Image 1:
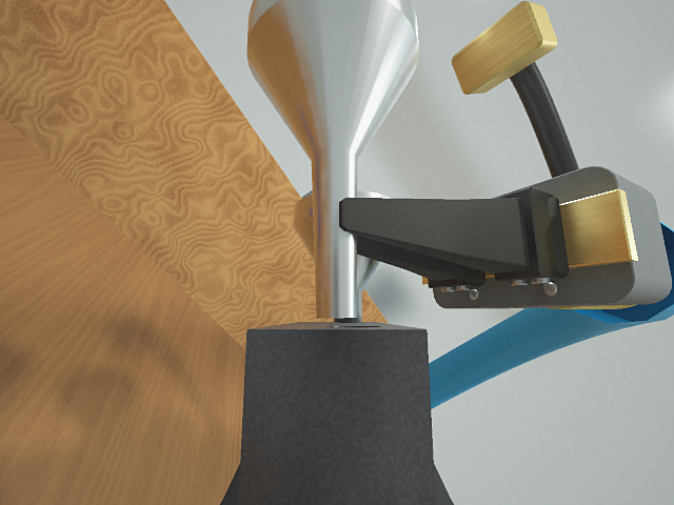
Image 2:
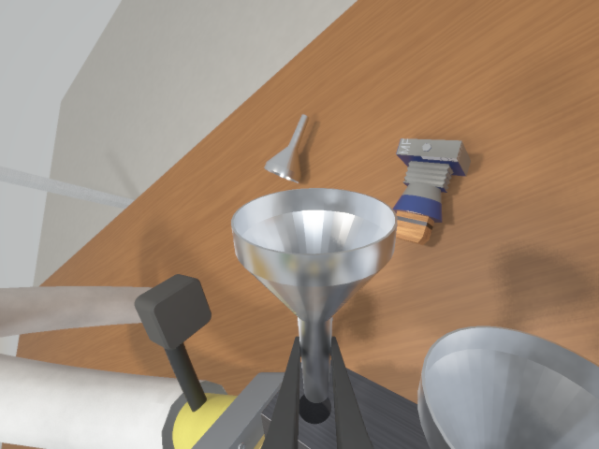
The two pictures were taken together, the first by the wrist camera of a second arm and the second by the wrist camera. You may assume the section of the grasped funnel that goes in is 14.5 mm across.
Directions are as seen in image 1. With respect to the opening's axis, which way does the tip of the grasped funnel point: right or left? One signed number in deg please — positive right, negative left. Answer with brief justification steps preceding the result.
Tip at (336, 318)
50 mm back along its center line: (334, 155)
If it were straight, that would be at (336, 155)
The difference has a component of 2.3 px left
At about 3.19 px/mm, that's 2.3 / 3.19 = 0.7 mm
Its rear end leans asin(0.7 / 50) = 1° that way, so its tip points right
So: +1
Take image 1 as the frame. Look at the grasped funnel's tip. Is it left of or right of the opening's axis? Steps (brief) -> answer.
Tip at (336, 318), opening at (355, 326)
Gap along the axis ≈ 2.5 mm
Pushed straight in, it lands at (336, 326)
Its miss has a component of 18.4 px left
Scale that way ≈ 3.48 px/mm
Offset = 18.4 / 3.48 = 5.3 mm
So: left
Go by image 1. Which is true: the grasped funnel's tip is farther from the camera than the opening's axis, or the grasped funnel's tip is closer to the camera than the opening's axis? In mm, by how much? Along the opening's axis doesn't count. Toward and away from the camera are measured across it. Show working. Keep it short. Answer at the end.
Image 1: tip at (336, 318), opening at (355, 326)
Image 2: tip at (316, 391), opening at (314, 406)
Let g be the gap along the axis, d the offset away from image 1's camera, and s the offset to the right in image 1
s ≈ -5.3 mm
In image 1 it looks 2.4 mm out along the axis: 1.0 g + 0.03 d = 2.4
In image 2 it looks 1.1 mm across the axis (right is positive): 0.82 d - 0.58 s = 1.1
Solving: g = 2.5 mm, d = -2.4 mm
So: closer, 2.4 mm
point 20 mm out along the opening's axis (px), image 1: (354, 258)
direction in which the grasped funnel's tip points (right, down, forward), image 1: [0.01, 0.98, -0.19]
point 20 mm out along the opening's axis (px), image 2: (313, 377)
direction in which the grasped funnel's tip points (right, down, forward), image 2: [0.04, 0.90, 0.42]
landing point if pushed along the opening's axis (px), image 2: (316, 394)
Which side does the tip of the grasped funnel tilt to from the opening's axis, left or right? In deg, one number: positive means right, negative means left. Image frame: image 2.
-1
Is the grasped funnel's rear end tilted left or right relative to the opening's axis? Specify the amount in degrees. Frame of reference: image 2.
right, 1 degree
